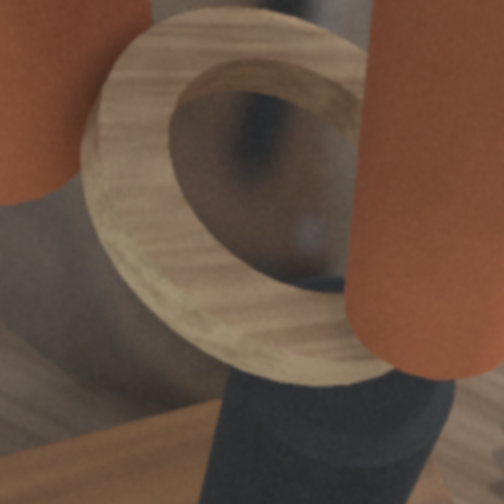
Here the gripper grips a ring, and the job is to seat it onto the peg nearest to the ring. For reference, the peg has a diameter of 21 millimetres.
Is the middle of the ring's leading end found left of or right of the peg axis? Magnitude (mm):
left, 9.8 mm
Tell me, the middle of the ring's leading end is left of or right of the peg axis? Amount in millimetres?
left, 9.8 mm
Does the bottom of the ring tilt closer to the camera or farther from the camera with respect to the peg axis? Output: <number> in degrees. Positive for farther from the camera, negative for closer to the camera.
0.2
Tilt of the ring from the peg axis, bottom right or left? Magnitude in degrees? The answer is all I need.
left, 16.8°
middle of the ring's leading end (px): x=276, y=199
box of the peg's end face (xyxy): [258, 280, 439, 435]
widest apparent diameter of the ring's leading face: 409 px
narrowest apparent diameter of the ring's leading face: 301 px
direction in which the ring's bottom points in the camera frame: [-0.43, 0.56, 0.71]
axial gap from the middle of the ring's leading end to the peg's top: 18.9 mm
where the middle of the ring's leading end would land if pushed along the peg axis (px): x=244, y=333
